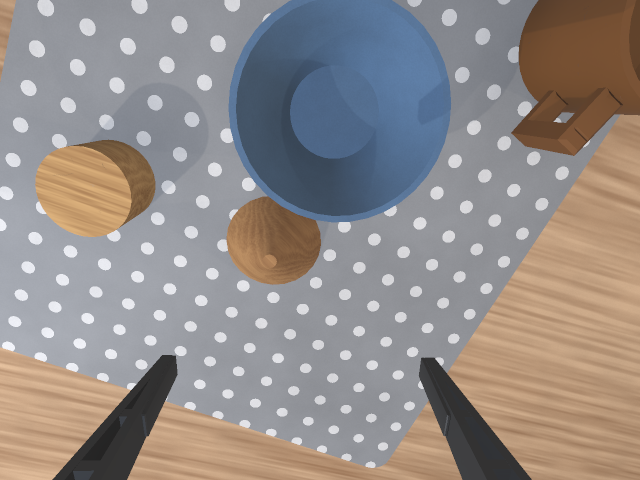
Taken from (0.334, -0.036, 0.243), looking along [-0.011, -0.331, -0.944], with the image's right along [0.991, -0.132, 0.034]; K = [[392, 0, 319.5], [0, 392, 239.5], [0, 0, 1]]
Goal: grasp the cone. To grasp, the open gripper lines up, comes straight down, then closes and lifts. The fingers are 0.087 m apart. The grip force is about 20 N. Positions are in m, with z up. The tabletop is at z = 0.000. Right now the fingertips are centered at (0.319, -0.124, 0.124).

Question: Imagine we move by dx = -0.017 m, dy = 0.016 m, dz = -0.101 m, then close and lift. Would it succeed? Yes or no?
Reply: No
